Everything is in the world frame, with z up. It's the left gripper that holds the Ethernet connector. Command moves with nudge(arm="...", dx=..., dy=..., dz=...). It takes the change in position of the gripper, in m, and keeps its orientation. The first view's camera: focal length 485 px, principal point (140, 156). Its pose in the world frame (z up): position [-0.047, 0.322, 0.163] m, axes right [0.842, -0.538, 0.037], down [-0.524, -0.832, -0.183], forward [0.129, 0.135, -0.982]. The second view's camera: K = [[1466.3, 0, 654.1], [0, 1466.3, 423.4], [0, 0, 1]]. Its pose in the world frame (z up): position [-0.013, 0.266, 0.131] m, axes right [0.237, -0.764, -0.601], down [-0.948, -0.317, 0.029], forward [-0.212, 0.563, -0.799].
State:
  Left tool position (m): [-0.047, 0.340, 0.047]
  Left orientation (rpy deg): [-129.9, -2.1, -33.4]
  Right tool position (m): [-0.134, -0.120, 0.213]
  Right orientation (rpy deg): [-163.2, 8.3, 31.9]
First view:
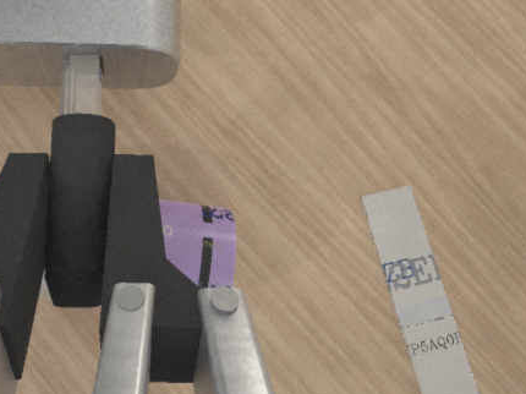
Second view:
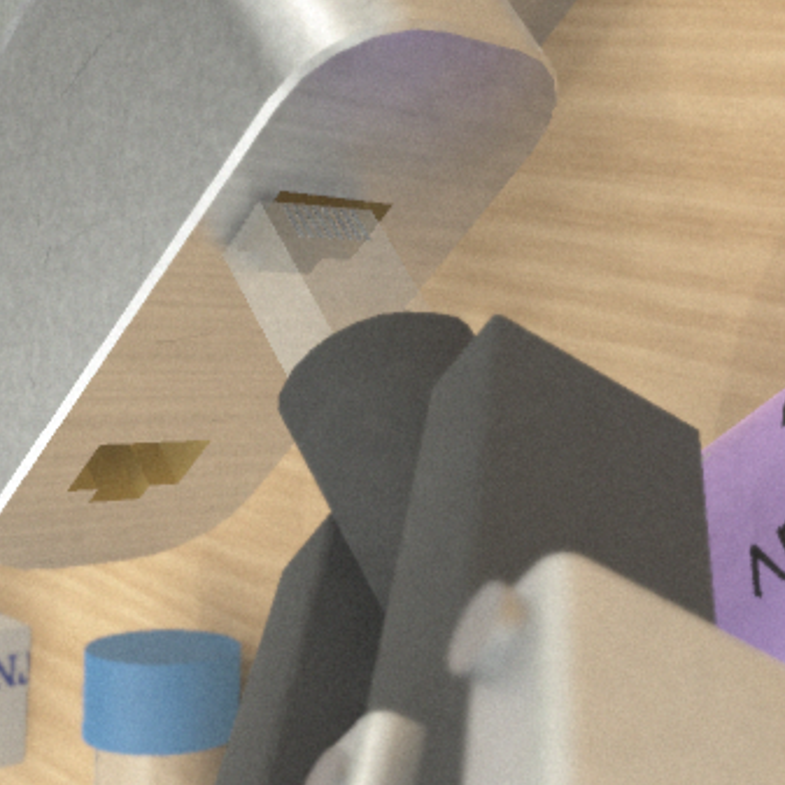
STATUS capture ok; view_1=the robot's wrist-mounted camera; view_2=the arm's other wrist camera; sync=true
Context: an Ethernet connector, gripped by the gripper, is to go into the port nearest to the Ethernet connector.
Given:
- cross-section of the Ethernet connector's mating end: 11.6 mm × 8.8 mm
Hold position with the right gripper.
nudge(arm="right", dx=0.000, dy=0.000, dz=0.000)
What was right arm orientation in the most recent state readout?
[-163.2, 8.3, 31.9]
